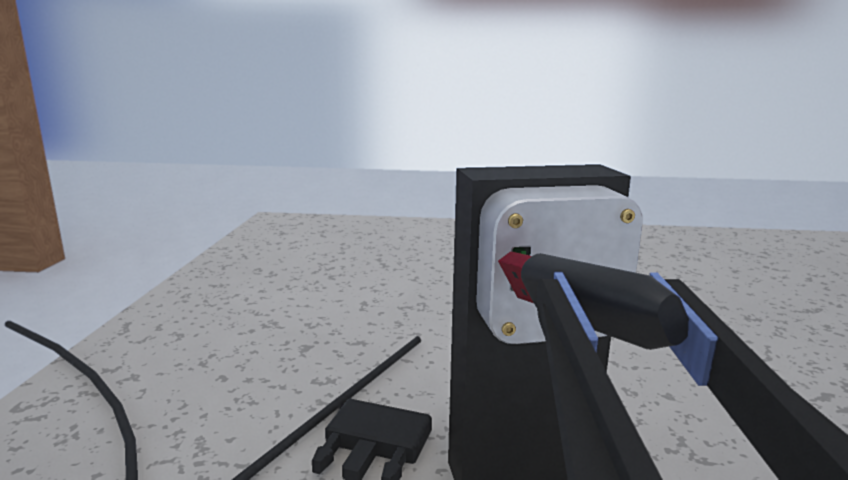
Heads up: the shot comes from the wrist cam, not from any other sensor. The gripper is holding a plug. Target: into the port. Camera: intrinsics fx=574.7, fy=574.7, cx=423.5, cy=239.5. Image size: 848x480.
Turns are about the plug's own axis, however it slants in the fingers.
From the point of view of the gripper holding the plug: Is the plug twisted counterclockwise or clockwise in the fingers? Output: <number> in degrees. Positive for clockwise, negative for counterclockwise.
-31
